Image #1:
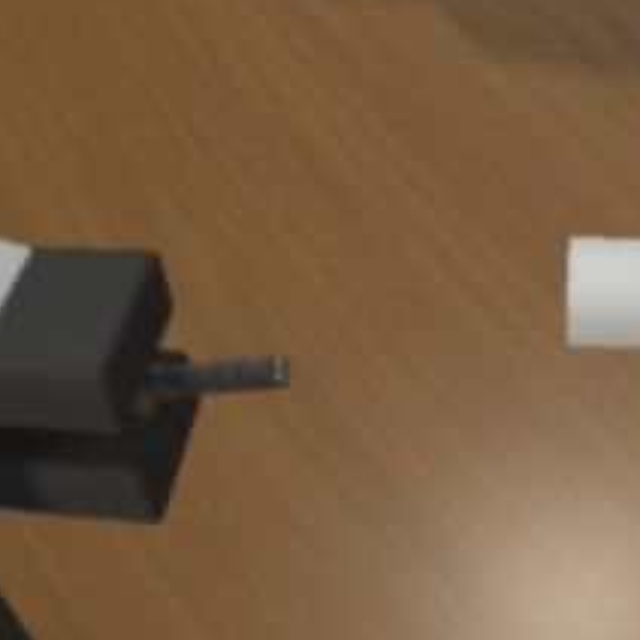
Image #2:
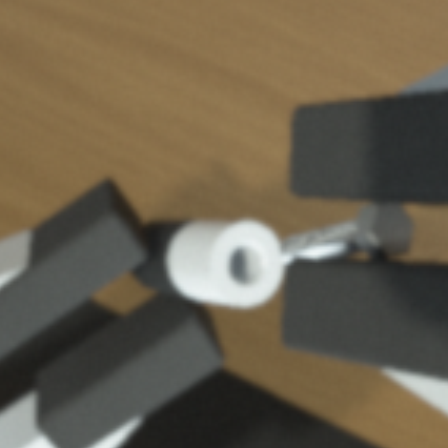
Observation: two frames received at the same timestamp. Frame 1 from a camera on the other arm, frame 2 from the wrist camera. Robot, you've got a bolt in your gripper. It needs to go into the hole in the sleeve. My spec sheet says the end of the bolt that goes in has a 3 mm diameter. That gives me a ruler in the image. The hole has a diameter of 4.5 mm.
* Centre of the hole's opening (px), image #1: [569, 291]
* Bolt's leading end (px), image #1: [285, 371]
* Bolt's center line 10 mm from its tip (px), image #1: [184, 380]
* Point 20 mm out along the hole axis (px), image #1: [348, 284]
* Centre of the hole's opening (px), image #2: [247, 264]
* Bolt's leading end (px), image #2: [292, 253]
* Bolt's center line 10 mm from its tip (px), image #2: [352, 238]
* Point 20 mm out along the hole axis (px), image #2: [345, 274]
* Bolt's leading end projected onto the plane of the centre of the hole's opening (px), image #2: [176, 243]
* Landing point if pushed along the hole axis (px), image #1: [565, 382]
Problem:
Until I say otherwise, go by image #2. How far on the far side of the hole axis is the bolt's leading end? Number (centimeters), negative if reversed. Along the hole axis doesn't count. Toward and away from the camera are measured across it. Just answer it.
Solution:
-0.9
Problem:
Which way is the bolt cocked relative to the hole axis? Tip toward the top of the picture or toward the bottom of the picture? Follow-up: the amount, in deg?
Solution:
10 degrees down
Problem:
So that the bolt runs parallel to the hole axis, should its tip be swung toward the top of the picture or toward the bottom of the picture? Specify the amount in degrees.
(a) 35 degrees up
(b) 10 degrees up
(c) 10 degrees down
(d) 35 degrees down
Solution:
b
